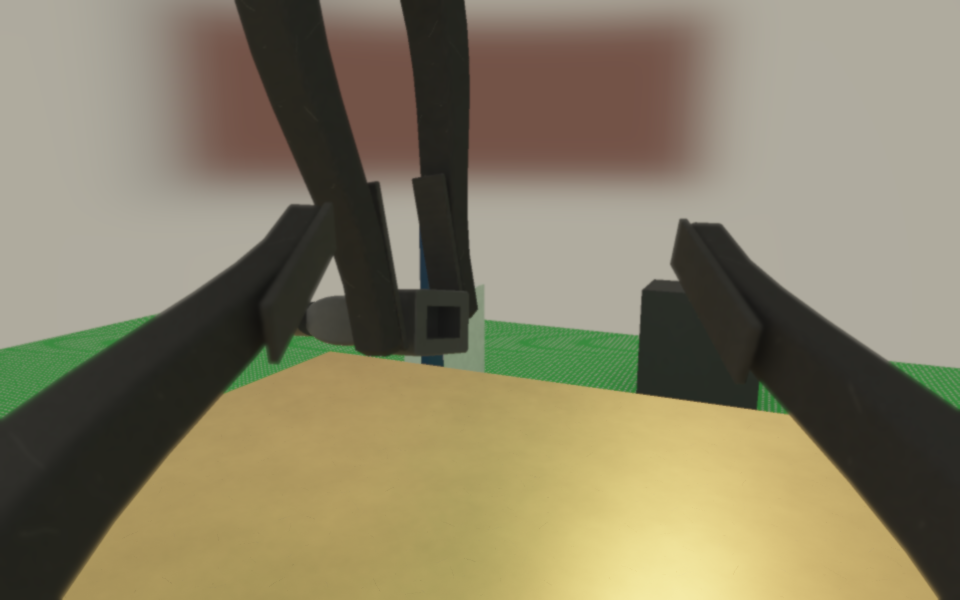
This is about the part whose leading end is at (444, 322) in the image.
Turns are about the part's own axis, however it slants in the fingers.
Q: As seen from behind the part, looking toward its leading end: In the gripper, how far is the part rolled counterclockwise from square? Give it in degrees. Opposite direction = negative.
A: 15
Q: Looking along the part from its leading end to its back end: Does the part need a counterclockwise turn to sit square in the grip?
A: yes
